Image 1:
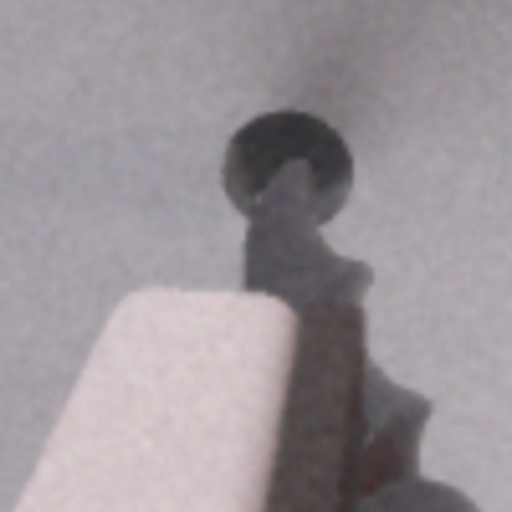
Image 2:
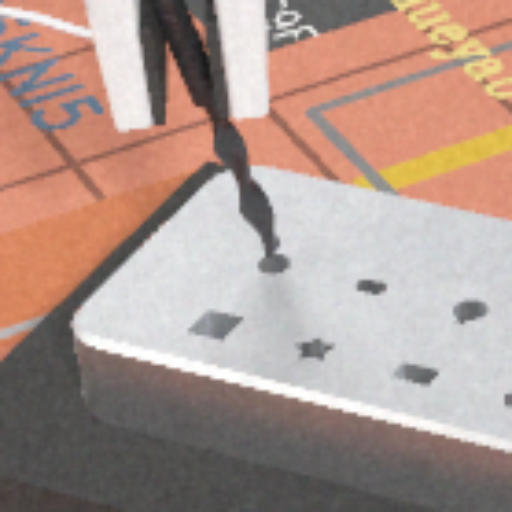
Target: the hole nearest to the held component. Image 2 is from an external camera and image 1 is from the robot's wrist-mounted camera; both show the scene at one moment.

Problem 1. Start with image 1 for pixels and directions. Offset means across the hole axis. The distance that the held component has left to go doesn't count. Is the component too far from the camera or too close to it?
Too far from the camera, by 0.7 mm.
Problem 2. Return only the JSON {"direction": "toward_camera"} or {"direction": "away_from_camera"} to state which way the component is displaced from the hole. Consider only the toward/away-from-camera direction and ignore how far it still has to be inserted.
{"direction": "away_from_camera"}
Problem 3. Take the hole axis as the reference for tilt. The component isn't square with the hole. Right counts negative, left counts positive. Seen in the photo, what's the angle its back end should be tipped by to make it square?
11°
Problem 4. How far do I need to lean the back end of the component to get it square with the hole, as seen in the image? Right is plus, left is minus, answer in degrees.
-11°
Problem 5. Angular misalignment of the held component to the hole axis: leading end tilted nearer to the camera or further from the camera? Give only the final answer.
Further
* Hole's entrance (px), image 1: (287,172)
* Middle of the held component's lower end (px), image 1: (281,212)
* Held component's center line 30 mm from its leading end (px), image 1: (391,498)
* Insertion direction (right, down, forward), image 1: [0.01, -0.33, 0.94]
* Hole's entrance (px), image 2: (274,264)
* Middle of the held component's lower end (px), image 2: (272,247)
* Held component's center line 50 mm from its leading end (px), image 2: (177,25)
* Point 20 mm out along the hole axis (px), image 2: (261,169)
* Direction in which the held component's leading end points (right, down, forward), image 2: [0.26, 0.77, 0.58]
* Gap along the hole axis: 2.9 mm
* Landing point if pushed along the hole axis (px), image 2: (274,261)
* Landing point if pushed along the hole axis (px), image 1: (287,187)
